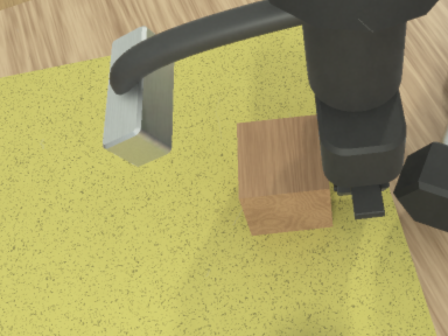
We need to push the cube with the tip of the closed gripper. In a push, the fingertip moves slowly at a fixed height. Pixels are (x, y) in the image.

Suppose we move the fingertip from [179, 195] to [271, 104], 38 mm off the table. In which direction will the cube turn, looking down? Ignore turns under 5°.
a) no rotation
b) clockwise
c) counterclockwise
b
